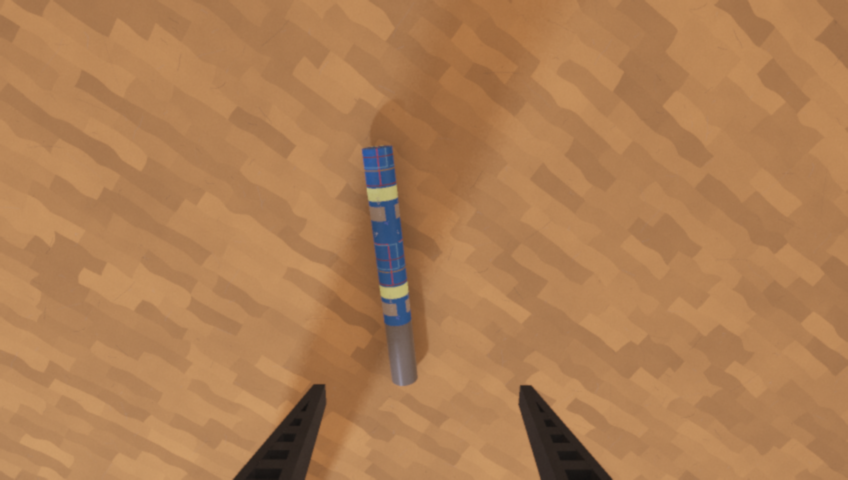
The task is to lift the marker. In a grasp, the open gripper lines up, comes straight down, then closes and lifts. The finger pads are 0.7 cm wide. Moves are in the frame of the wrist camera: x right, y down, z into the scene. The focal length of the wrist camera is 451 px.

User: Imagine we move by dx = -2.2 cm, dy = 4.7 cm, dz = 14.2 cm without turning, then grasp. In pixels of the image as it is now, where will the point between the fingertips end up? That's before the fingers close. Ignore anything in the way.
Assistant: [389, 392]

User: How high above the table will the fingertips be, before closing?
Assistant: 0.5 cm

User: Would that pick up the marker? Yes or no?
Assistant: No

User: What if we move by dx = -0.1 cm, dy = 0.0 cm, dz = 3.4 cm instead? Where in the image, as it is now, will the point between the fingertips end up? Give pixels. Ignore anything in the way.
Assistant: [421, 364]

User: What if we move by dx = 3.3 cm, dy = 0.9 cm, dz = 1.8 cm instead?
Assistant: [515, 401]

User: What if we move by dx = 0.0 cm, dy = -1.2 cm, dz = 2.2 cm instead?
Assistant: [423, 341]

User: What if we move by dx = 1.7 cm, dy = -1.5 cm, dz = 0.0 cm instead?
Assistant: [477, 346]

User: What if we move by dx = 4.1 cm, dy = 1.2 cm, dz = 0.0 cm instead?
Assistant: [552, 433]

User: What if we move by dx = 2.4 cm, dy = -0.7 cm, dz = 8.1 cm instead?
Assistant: [472, 324]

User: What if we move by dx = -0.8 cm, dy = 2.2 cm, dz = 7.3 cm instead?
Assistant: [407, 386]
